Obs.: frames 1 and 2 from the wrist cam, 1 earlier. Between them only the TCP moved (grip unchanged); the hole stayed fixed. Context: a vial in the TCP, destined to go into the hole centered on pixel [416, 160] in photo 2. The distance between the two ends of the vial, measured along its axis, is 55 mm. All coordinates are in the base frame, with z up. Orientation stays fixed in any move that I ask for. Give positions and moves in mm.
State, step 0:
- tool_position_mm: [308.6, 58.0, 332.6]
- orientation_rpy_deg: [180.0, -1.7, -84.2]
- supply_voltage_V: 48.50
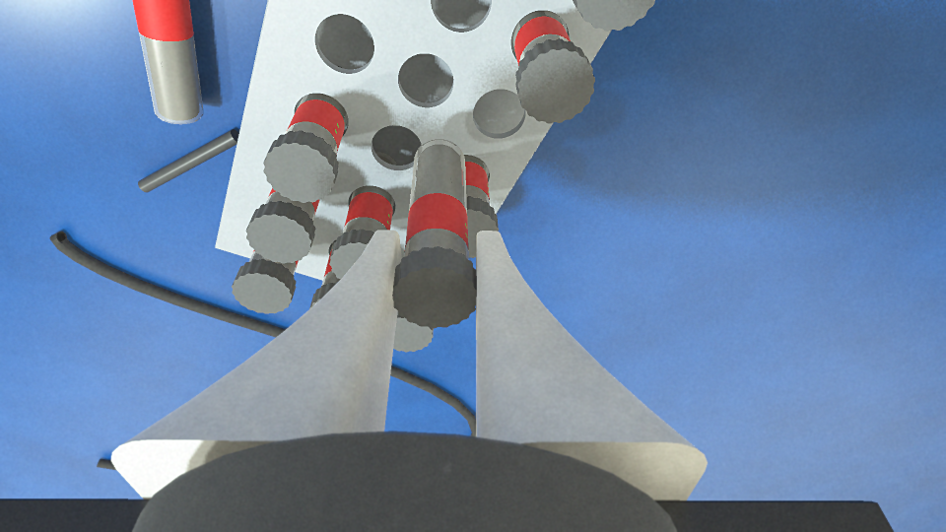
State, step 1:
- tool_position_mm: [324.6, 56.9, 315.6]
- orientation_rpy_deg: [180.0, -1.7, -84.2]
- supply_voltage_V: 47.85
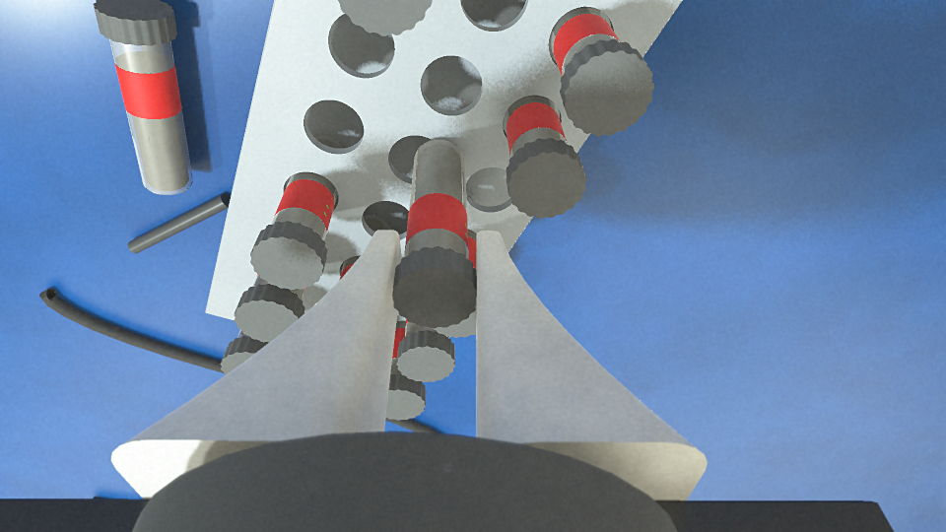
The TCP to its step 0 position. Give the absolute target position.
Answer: [308.6, 58.0, 332.6]
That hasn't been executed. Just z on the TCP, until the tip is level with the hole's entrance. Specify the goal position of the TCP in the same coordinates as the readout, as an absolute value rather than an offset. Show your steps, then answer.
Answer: Now at [324.6, 56.9, 315.6]
Move by [0.0, 0.0, -0.1]
x: 324.6 + 0.0 = 324.6
y: 56.9 + 0.0 = 56.9
z: 315.6 - 0.1 = 315.5
=> [324.6, 56.9, 315.5]
